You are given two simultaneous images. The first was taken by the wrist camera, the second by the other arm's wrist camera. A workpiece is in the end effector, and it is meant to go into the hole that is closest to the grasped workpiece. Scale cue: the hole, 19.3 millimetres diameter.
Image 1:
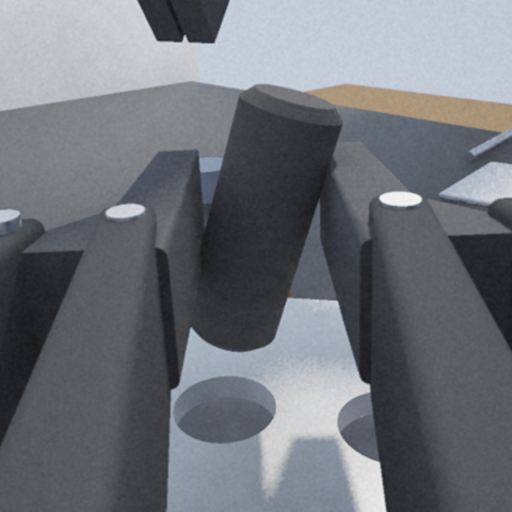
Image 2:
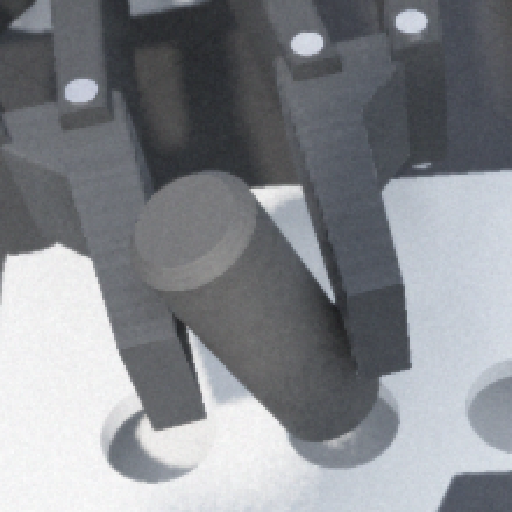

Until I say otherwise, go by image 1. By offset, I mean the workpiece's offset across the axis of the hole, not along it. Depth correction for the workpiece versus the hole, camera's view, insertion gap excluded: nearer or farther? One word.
nearer
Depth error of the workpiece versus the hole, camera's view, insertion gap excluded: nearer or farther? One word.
farther
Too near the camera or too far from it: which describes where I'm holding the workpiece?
Too far from it.
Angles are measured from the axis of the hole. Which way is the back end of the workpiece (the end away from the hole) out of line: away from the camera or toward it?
Toward it
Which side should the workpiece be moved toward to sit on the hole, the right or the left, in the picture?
left
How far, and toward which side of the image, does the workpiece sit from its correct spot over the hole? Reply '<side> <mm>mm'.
right 2mm
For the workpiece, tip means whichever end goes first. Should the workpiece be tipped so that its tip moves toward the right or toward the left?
Its tip should move toward the right.
